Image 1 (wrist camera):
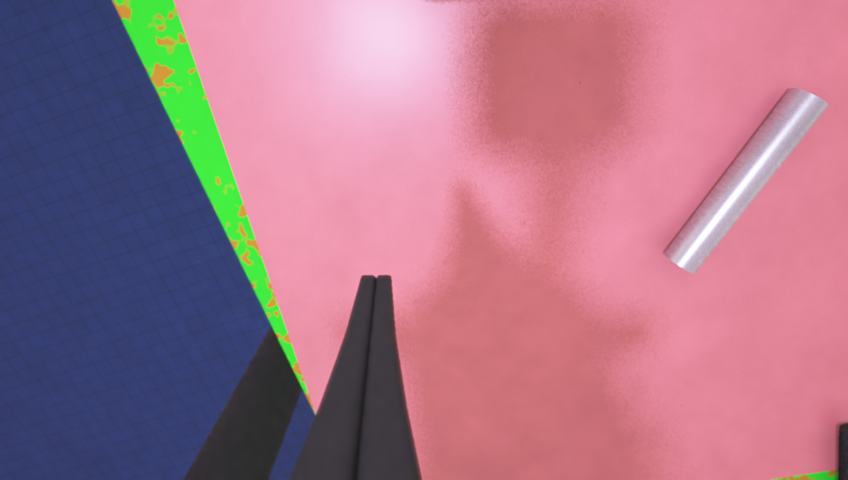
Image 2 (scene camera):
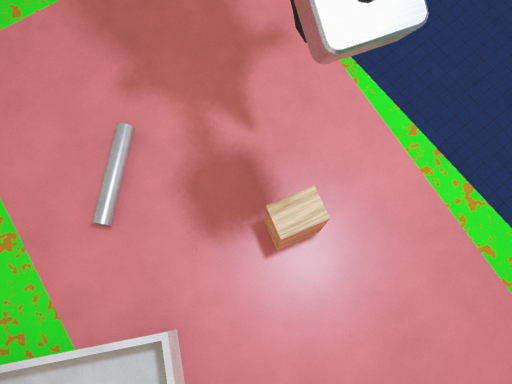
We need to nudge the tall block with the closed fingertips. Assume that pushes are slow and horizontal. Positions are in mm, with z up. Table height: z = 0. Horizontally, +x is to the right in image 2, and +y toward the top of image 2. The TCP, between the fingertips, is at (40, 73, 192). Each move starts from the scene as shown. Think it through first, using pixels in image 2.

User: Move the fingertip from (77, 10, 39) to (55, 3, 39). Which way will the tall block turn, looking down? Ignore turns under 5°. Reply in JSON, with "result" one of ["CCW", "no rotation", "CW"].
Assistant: Center of mass: (294, 220)
Path: (329, 189) to (306, 197)
Looking along the push, its line passes 17 mm right of the center of mass.
Pushing on the right turns it counterclockwise.
Answer: {"result": "CCW"}

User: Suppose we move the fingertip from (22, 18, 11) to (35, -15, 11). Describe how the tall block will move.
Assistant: Center of mass: (294, 220)
Path: (269, 189) to (282, 222)
Looking along the push, its line passes 8 mm right of the center of mass.
Pushing on the right turns it counterclockwise.
Answer: It slides, and turns counterclockwise by about 20° (seen from above).
